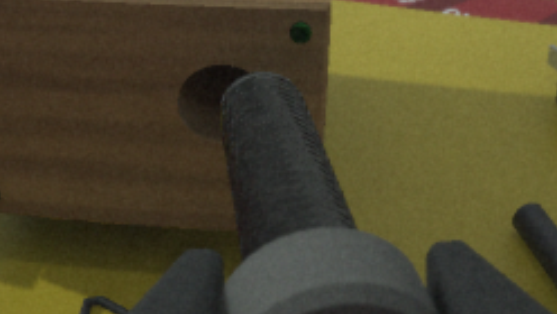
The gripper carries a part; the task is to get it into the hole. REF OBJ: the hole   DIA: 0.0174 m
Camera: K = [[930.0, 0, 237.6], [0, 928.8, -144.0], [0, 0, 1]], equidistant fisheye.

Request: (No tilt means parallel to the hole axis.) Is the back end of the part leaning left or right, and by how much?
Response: Right, 7°
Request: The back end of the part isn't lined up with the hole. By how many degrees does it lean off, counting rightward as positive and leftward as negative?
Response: +7°
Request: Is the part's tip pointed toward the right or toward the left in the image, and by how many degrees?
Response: Toward the left, 7°
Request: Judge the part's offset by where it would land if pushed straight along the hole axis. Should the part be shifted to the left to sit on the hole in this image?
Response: Yes
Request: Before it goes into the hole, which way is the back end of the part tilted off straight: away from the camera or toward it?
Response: The back end is tilted 7° toward the camera.
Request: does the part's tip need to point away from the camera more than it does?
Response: no
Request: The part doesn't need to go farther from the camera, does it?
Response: Yes, it does.
